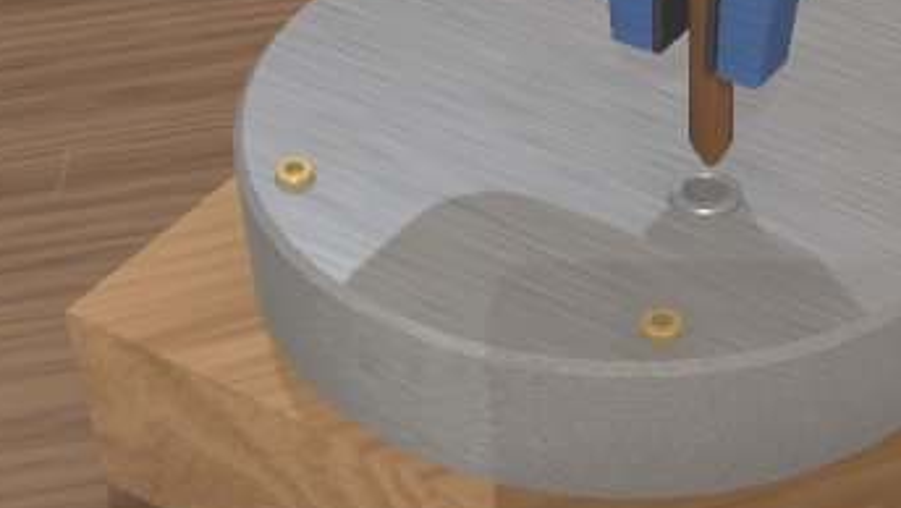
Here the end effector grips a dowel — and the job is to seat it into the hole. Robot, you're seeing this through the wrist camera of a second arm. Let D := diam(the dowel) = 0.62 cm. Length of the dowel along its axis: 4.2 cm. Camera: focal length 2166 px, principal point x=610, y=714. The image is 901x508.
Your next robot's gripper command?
Tilt the dowel's rear end 2° right, pivoting on its leading end. Move the dowel 0.7 mm left and 3.9 mm to the near side. Then slide it straight in.

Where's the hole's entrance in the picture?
x=705, y=188

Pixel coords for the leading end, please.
x=711, y=161

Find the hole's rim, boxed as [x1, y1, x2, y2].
[683, 175, 727, 202]

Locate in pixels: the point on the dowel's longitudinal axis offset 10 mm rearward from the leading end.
x=711, y=100

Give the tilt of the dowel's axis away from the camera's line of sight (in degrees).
56

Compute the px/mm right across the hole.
7.0

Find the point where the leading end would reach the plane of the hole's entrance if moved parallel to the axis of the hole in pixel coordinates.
x=710, y=172

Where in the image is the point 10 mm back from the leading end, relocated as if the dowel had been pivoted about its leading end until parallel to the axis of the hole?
x=713, y=102

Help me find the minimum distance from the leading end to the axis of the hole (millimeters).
3.9
